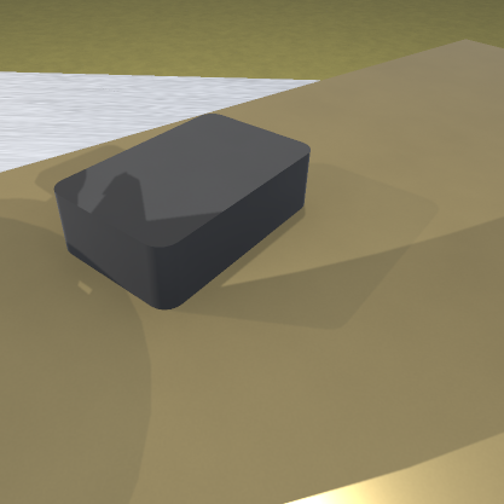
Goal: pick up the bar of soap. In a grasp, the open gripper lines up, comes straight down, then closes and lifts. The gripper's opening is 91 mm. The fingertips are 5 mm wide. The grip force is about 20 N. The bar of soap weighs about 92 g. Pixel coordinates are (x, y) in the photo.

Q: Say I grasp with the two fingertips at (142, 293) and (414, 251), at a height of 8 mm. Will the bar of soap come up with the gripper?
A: No
